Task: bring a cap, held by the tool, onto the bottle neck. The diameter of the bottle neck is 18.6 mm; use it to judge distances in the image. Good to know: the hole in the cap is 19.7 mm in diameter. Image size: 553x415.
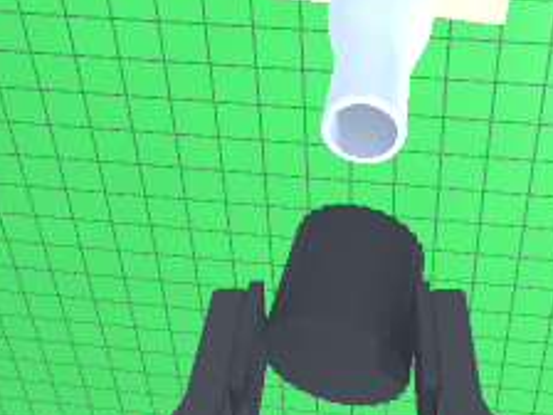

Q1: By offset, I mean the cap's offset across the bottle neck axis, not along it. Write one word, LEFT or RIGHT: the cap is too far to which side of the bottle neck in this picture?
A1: RIGHT
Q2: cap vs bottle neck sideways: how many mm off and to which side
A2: 3 mm, right
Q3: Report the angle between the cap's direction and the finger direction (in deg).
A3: 14.0°
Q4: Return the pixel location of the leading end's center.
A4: x=359, y=248
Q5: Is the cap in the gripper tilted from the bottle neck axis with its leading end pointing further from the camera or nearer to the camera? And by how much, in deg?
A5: Nearer, 5.1°
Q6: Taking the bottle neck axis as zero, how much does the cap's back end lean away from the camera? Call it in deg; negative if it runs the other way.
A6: 5.1
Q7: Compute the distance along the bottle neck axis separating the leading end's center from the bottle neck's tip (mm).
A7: 25 mm
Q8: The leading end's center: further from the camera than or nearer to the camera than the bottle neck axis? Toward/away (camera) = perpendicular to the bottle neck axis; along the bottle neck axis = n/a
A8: Further
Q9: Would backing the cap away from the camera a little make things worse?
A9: Yes
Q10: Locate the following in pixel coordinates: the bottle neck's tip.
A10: x=362, y=131
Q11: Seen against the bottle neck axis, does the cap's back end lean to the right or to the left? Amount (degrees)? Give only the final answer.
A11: Left, 5.2°
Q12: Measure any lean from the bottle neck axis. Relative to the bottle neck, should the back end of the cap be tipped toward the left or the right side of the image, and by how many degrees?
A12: Toward the right side, 5.2 degrees
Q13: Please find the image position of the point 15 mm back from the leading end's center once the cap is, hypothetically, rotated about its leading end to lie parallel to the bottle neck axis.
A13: x=349, y=327
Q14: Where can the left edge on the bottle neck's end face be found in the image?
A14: x=320, y=125
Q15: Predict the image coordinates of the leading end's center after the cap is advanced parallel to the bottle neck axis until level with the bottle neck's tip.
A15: x=372, y=150
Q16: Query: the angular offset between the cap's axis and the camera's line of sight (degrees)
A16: 56.1°
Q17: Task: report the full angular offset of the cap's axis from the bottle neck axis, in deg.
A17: 7.2°
